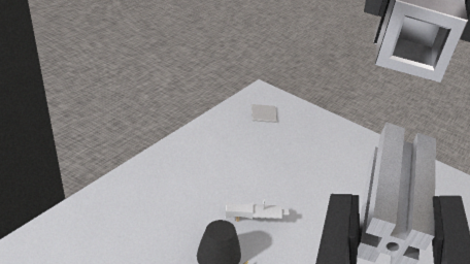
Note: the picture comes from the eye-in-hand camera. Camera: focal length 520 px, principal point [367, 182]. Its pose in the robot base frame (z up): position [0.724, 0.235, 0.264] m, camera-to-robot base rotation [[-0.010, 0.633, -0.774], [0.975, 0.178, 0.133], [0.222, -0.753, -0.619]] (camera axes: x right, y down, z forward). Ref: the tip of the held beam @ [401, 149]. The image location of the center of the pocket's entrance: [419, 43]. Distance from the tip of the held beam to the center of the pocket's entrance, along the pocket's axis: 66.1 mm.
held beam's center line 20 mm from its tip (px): [398, 184]
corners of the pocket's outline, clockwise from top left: [405, 17], [448, 30], [432, 67], [392, 56]
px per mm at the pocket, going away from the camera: 2.0
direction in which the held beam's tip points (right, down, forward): [0.11, -0.67, 0.74]
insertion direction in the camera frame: [0.06, -0.69, 0.73]
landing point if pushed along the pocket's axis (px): [403, 61]
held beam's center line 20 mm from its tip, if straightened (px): [401, 185]
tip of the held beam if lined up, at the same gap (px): [421, 130]
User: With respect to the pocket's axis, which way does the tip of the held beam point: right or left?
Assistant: right
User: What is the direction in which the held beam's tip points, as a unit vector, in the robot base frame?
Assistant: [-0.99, 0.08, 0.07]
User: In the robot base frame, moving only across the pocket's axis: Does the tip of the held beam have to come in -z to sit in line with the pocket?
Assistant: no
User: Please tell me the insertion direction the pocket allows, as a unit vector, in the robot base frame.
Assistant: [-1.00, 0.04, 0.08]
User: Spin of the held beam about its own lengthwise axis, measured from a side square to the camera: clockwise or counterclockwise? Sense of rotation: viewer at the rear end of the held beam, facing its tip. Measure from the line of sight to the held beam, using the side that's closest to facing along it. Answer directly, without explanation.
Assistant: clockwise
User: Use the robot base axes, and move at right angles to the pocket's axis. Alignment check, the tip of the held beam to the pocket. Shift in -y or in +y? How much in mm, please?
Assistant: 4.5 mm +y
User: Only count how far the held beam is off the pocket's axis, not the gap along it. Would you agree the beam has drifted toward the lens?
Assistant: No
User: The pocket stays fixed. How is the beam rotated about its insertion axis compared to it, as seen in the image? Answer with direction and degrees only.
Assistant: clockwise 3 degrees
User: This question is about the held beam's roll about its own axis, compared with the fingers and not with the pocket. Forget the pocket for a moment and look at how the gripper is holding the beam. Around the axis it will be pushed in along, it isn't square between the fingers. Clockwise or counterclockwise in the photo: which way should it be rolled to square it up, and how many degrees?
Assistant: counterclockwise, 19 degrees
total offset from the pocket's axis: 11.8 mm
